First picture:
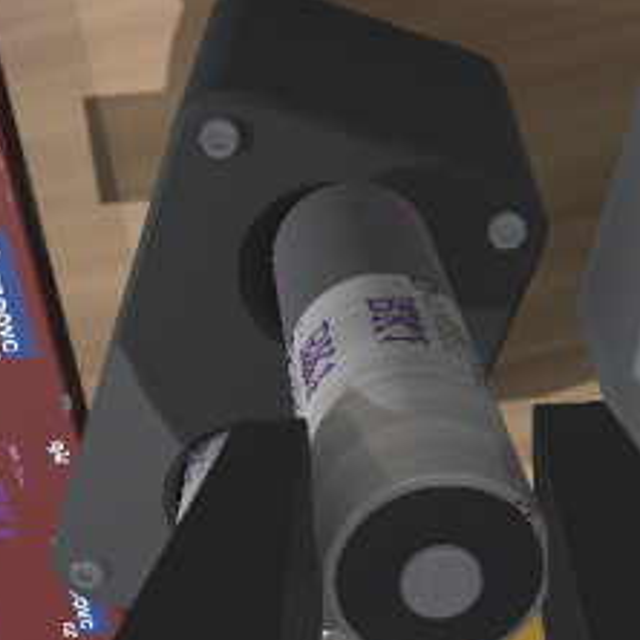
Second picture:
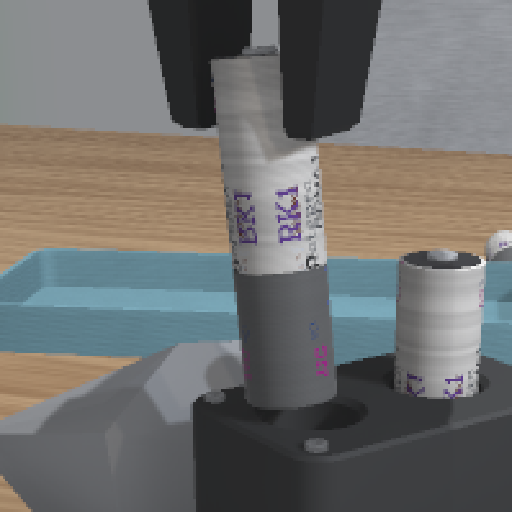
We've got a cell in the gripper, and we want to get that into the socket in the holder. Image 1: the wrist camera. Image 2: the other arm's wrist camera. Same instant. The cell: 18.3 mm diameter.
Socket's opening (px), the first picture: (335, 274)
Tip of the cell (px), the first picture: (351, 255)
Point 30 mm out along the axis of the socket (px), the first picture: (332, 394)
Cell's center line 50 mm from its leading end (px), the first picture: (412, 477)
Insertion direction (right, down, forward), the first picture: [-0.01, -0.48, 0.88]
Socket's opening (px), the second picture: (310, 410)
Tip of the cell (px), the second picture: (292, 397)
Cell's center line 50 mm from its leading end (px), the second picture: (268, 139)
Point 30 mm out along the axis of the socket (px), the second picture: (312, 264)
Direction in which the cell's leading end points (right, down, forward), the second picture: [0.08, 0.93, 0.37]
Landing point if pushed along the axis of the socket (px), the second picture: (291, 414)
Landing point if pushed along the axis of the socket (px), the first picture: (351, 243)
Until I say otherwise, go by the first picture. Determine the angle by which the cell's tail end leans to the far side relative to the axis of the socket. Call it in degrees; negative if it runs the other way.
-0.6
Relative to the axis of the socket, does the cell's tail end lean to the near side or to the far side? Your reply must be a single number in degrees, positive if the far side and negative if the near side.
-0.6
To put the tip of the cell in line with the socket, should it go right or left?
Left
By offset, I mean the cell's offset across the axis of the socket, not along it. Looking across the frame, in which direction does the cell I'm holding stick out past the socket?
To the right.
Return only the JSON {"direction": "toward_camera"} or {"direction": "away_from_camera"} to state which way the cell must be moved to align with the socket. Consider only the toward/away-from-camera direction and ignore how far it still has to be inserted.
{"direction": "away_from_camera"}
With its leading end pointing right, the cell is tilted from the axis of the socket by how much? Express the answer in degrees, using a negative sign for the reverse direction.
-6.1
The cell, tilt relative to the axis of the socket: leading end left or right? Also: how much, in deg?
Left, 6.1°
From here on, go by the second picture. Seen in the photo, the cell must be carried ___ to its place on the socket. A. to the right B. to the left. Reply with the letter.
A
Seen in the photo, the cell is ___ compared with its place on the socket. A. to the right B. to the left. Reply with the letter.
B
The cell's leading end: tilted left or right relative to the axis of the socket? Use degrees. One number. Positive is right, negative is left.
5.3
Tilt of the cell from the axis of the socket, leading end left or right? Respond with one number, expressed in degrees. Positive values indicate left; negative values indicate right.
-5.3
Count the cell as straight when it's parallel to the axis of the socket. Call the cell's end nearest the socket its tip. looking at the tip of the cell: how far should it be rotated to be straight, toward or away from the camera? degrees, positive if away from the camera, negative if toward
+3.0°
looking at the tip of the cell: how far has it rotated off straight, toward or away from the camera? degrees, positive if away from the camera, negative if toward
-3.0°
